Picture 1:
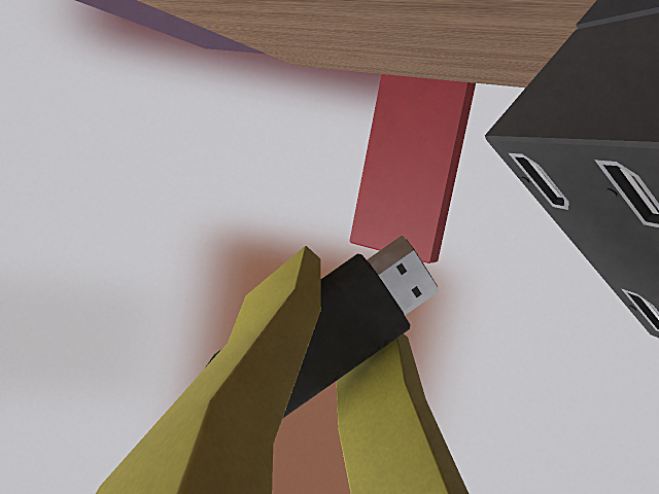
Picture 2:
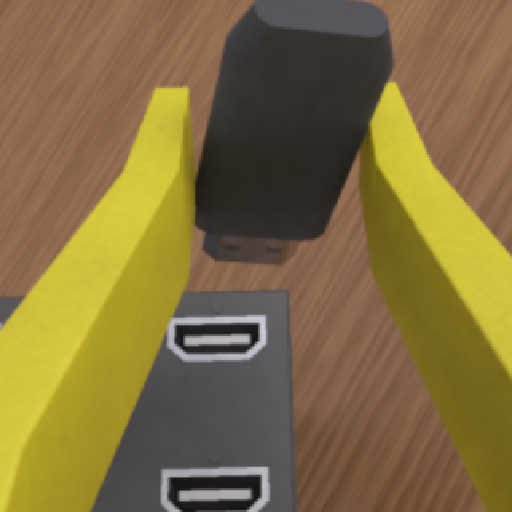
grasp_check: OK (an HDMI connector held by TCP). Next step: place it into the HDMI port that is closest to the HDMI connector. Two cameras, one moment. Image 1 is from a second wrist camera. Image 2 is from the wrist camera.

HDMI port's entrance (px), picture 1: [542, 182]
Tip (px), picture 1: [422, 264]
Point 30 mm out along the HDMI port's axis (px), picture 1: [448, 293]
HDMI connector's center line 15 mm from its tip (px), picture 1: [362, 307]
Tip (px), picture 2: [248, 250]
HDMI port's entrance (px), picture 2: [217, 338]
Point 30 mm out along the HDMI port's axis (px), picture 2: [203, 275]
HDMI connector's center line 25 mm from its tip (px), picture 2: [279, 150]
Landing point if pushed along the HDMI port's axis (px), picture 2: [254, 313]
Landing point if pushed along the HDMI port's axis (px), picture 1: [512, 159]
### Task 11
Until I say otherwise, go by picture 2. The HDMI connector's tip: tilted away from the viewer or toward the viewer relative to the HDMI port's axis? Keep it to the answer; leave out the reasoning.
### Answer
Toward
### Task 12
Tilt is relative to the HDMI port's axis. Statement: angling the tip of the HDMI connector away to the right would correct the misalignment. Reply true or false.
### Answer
true
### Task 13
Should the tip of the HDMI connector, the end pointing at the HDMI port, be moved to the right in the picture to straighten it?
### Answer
Yes
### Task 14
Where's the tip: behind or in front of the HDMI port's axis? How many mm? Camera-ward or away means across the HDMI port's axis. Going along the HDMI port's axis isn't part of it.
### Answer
Behind, 3.0 mm
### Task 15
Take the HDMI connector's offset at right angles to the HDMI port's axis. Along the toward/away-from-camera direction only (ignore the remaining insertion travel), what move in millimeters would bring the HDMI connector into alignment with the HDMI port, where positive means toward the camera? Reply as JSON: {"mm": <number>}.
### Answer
{"mm": 3.0}
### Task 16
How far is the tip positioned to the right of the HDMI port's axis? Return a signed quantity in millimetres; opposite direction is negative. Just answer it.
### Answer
7.0
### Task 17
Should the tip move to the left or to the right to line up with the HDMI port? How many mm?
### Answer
Left, 7.0 mm
